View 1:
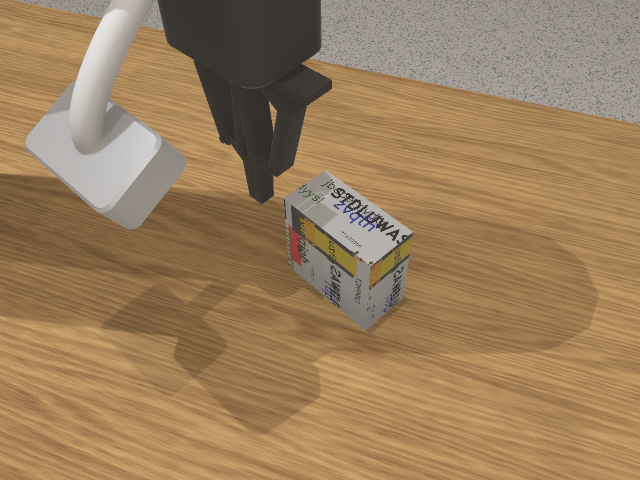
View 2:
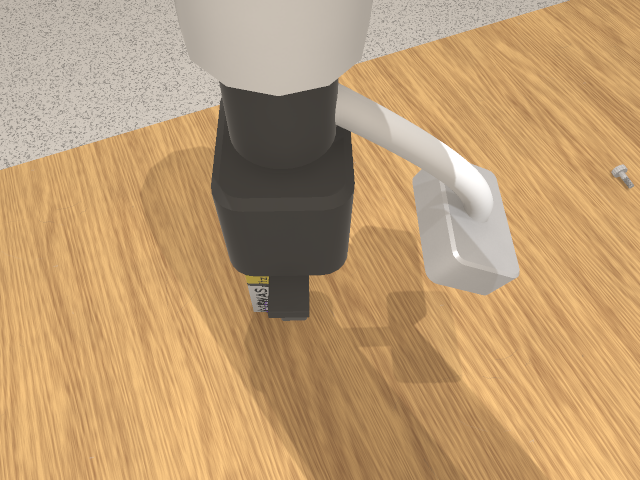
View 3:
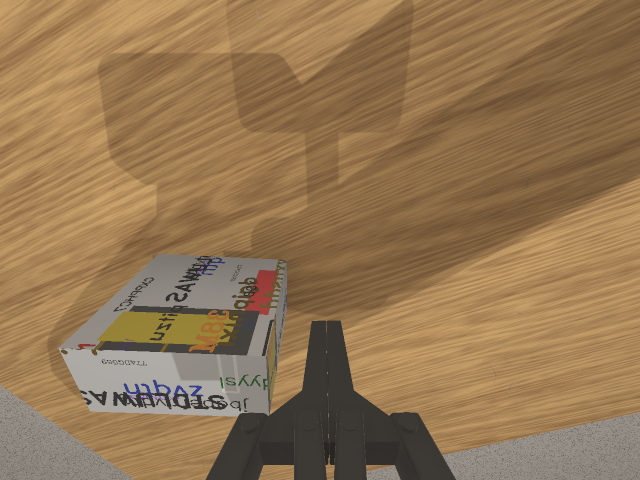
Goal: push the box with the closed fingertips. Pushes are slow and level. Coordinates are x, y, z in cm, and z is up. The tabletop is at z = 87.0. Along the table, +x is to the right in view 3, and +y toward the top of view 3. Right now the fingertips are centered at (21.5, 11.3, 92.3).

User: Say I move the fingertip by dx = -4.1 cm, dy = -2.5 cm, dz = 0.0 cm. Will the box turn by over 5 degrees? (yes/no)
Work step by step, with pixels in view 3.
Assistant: The push goes from (326, 331) to (232, 373).
In view 3, it goes mostly left.
The center of mass is at (205, 322). Projected to the push's height, it's at (187, 357).
The push's line passes below the center of mass.
Pushing left, below the center of mass, turns it clockwise.
Answer: yes
